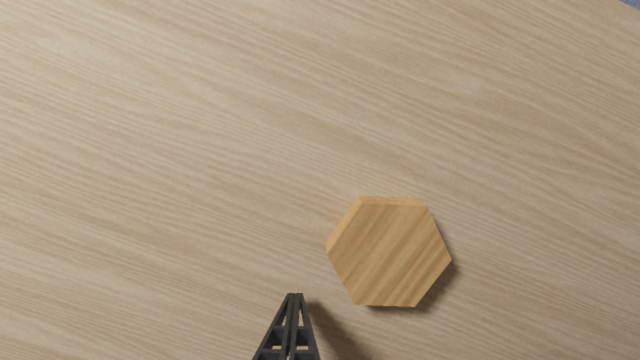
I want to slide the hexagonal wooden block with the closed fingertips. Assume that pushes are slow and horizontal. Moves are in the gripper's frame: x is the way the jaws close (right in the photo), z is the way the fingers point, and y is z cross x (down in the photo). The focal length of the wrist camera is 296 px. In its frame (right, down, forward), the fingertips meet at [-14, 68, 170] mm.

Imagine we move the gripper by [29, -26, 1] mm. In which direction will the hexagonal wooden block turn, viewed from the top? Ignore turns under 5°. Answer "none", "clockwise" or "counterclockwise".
clockwise
